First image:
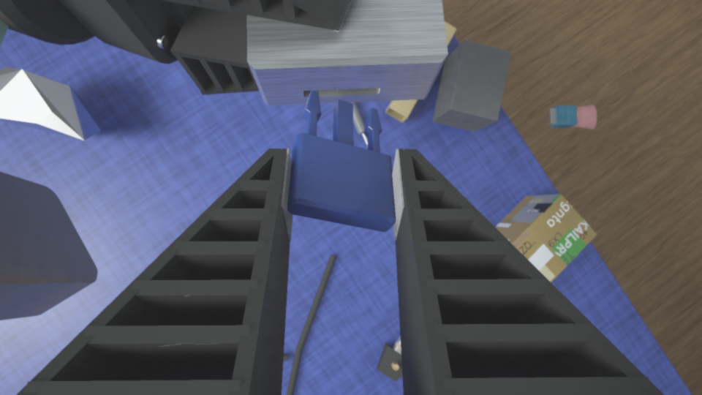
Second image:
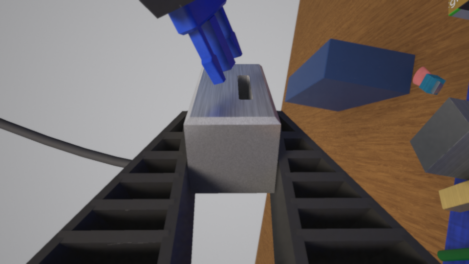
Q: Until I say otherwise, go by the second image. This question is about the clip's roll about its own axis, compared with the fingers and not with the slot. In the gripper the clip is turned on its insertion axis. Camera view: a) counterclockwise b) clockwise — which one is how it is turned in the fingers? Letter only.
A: b
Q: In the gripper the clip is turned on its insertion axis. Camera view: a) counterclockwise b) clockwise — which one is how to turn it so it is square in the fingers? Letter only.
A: a
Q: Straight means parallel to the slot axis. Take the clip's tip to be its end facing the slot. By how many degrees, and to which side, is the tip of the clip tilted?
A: 23.1° to the right
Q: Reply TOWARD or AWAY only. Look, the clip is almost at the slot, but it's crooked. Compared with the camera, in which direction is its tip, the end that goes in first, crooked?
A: AWAY
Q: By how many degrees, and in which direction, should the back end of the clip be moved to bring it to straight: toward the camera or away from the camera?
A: 4.0°, away from the camera
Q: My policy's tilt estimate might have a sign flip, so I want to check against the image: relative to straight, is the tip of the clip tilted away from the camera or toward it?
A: The tip is tilted away from the camera.
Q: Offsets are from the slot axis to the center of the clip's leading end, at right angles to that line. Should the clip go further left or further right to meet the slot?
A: right
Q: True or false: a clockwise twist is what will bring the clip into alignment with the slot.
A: False
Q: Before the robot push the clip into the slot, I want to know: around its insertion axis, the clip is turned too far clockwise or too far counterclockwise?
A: Too far clockwise
